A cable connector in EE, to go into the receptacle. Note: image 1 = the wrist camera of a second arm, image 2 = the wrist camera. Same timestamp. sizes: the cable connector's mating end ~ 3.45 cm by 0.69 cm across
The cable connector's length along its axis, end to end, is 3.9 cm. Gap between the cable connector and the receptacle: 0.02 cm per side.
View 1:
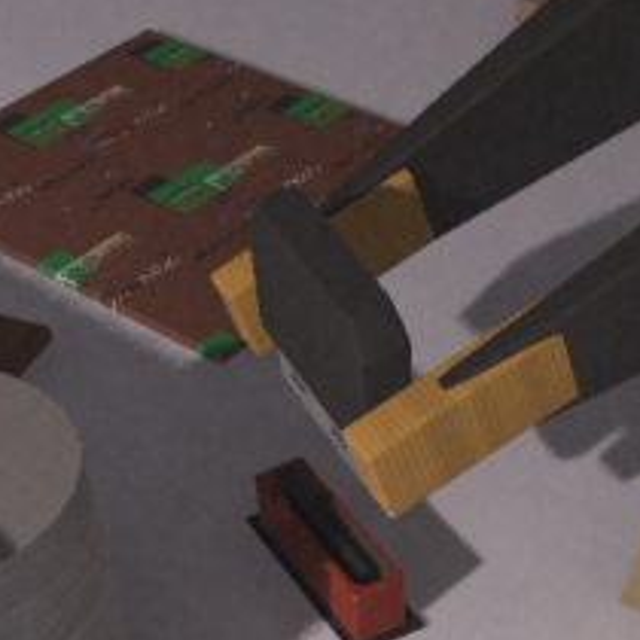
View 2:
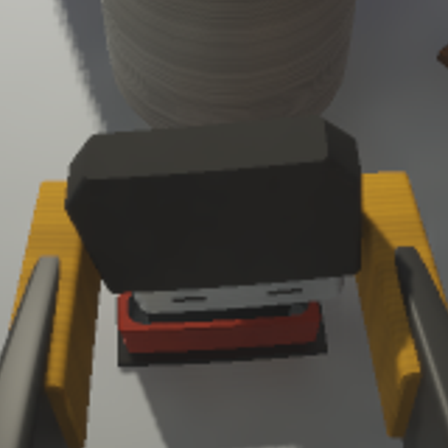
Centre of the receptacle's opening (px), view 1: (326, 523)
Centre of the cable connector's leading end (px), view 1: (338, 420)
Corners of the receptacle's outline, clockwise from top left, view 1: (264, 476), (297, 462), (393, 573), (357, 590)
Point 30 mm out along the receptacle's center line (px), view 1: (315, 396)
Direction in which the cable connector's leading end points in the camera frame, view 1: [0.14, 0.54, 0.83]
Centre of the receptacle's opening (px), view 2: (218, 303)
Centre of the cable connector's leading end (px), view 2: (239, 289)
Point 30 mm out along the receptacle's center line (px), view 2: (213, 231)
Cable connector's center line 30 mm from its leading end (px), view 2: (213, 189)
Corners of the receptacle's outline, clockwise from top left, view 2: (127, 289), (306, 279), (311, 313), (127, 324)
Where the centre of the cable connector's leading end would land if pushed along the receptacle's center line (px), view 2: (239, 329)
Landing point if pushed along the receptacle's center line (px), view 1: (344, 499)

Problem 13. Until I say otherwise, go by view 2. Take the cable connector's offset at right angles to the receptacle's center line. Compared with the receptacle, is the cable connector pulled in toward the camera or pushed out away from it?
Pulled in

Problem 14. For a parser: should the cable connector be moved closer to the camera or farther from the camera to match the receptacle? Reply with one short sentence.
It should be moved farther from the camera.

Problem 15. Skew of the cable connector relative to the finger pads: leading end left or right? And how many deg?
Right, 6 degrees

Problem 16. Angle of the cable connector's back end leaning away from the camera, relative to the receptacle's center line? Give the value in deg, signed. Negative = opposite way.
+4

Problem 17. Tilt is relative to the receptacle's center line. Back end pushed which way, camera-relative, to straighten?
Toward the camera.

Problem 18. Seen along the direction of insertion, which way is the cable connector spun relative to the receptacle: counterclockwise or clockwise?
It's spun clockwise.

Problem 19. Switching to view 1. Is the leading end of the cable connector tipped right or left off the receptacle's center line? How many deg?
Right, 1 degree
